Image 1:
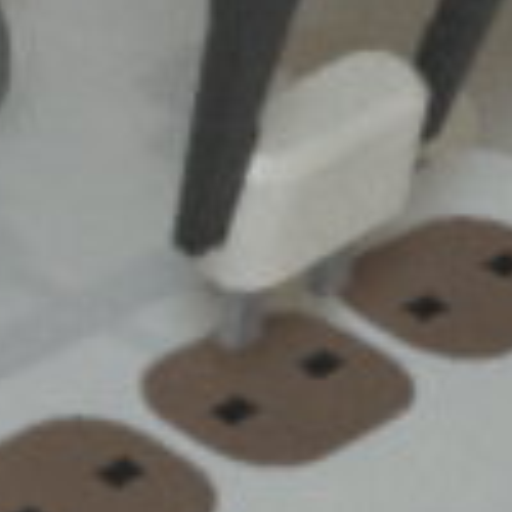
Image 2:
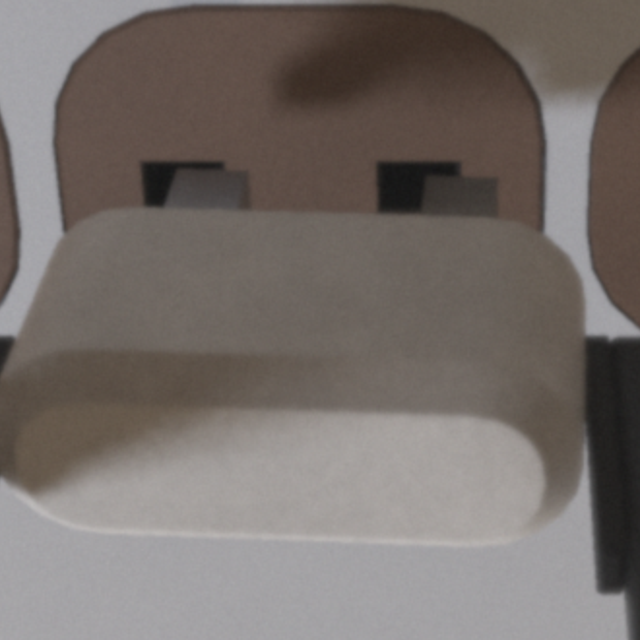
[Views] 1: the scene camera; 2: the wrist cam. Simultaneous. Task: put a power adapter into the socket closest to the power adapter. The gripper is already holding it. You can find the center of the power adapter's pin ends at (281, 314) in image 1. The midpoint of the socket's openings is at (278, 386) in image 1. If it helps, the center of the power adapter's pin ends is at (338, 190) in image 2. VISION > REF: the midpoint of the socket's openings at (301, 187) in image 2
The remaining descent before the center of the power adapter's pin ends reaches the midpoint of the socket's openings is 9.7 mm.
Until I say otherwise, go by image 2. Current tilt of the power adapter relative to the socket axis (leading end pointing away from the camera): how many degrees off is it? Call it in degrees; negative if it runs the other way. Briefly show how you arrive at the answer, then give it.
If it were straight, the power adapter would be seen about 28° from end-on
It's seen about 31° from end-on
Its rear end leans 31 - 28 = 3° further from the camera, so its leading end points nearer to the camera
Final answer: -3
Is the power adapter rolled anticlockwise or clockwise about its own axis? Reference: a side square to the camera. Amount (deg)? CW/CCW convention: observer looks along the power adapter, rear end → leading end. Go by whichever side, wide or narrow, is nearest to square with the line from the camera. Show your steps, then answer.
Across its leading end, its midline runs from (180, 185) to (498, 194)
Square to the camera, that would run from (181, 155) to (494, 223)
So it's rolled about 12° anticlockwise
Final answer: Anticlockwise, 12°
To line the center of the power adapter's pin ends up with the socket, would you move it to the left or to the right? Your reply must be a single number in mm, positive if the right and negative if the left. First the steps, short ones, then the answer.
Leading end at (338, 190), socket at (301, 187)
Gap along the axis ≈ 9.7 mm
Pushed straight in, it lands at (344, 141)
Its miss has a component of 36.1 px to the right
Scale that way ≈ 10.75 px/mm
Offset = 36.1 / 10.75 = 3.4 mm
Final answer: -3.4
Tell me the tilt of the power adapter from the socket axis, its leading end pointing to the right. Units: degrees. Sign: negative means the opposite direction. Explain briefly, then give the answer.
Leading end at (338, 190)
30 mm back along its center line: (296, 388)
If it were straight, that would be at (318, 372)
The difference has a component of 19.7 px to the left
At about 13.15 px/mm, that's 19.7 / 13.15 = 1.5 mm
Its rear end leans asin(1.5 / 30) = 3° that way, so its leading end points to the right
Final answer: 3
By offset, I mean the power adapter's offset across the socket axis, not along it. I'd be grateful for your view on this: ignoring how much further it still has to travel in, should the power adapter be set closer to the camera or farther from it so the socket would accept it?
farther
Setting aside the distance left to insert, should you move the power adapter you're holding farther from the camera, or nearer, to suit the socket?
Farther
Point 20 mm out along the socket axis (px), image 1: (297, 282)
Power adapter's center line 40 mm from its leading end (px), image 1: (320, 105)
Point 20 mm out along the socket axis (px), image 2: (286, 296)
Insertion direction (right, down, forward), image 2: [0.00, -0.52, 0.85]
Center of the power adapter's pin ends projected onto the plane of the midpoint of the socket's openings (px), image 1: (273, 364)
